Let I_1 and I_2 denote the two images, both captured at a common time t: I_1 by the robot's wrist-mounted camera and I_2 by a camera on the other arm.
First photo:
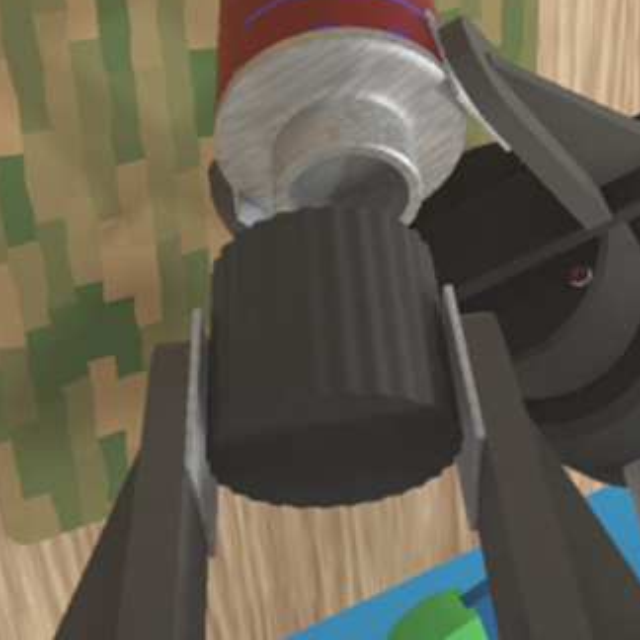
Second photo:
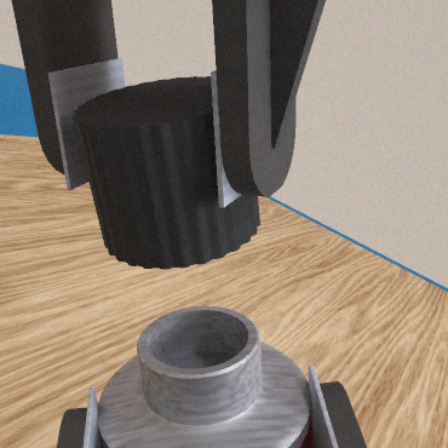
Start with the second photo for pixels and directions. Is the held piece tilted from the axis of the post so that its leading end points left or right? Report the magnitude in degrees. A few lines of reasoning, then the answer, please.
Leading end at (182, 227)
20 mm back along its center line: (166, 131)
If it were straight, that would be at (171, 128)
The difference has a component of 6.1 px left
At about 5.43 px/mm, that's 6.1 / 5.43 = 1.1 mm
Its rear end leans asin(1.1 / 20) = 3° that way, so its leading end points right
Final answer: 3° right
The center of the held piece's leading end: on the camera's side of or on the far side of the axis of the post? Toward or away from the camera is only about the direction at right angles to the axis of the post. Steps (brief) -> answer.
The second photo: leading end at (182, 227), post at (198, 336)
The first photo: leading end at (322, 274), post at (348, 199)
Let g be the gap along the axis, d the offset away from the second photo's camera, and s the offset to the right in the second photo
s ≈ -0.9 mm
In the second photo it looks 21.7 mm out along the axis: 0.83 g + 0.56 d = 21.7
In the first photo it looks 9.9 mm out along the axis: 0.72 g - 0.61 d - 0.34 s = 9.9
Solving: g = 20.5 mm, d = 8.4 mm
Final answer: far side
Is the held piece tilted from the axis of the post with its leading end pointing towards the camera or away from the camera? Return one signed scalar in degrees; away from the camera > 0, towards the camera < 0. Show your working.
If it were straight, the held piece would be seen about 67° from end-on
It's seen about 63° from end-on
Its rear end leans 67 - 63 = 4° towards the camera, so its leading end points away from the camera
Final answer: 4
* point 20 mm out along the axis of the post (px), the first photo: (360, 298)
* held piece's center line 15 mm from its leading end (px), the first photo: (329, 372)
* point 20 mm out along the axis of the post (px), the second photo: (189, 246)
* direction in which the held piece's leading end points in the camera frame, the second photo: [0.13, 0.88, 0.46]
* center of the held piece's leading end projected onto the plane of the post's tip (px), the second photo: (191, 315)
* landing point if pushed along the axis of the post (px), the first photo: (313, 173)
